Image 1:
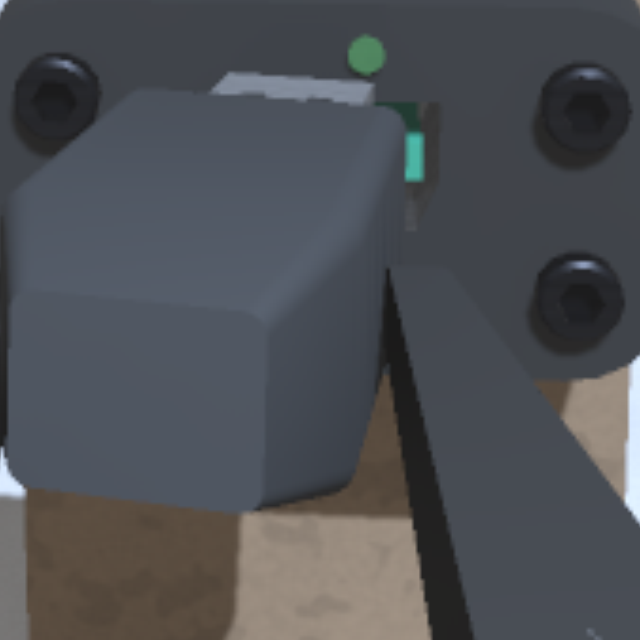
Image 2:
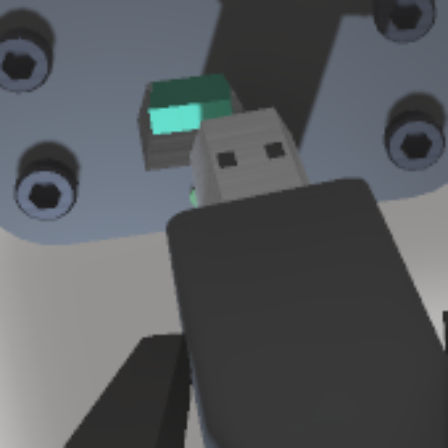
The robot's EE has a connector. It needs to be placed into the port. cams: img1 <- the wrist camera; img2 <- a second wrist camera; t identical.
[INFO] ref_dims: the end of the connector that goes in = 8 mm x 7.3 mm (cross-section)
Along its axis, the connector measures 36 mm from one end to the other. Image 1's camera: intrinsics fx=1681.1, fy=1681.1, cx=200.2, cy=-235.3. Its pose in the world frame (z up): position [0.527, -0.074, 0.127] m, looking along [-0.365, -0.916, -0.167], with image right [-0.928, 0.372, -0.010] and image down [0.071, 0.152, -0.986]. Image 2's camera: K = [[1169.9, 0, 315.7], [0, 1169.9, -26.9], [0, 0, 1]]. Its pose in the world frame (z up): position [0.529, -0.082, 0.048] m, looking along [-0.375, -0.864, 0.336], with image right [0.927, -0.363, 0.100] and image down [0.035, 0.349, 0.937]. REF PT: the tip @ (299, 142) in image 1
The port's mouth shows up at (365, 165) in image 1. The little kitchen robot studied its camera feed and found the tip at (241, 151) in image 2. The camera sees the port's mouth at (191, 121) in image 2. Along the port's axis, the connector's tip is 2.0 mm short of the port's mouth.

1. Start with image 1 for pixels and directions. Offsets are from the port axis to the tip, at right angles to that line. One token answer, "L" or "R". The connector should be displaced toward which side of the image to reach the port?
R

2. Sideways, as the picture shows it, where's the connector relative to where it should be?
Too far left

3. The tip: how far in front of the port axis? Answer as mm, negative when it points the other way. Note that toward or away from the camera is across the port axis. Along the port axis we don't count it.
2.1

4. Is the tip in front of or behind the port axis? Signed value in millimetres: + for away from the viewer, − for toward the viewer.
-2.1

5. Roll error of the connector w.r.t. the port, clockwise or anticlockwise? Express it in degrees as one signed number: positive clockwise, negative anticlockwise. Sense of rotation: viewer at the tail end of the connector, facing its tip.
0.8

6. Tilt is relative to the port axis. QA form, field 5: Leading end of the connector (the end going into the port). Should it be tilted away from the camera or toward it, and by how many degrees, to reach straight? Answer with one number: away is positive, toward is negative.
-8.1°

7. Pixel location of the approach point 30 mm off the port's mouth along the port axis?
(375, 477)

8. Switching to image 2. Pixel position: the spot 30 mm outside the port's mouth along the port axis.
(185, 368)

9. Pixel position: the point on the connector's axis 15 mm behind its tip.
(281, 279)

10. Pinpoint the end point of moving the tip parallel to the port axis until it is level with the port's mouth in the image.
(240, 139)

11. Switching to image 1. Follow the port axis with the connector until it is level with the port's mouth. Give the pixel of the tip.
(300, 128)

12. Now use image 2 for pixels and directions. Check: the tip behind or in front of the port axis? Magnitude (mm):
1.7 mm behind

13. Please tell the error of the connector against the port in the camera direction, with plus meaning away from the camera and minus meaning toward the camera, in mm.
+1.7 mm
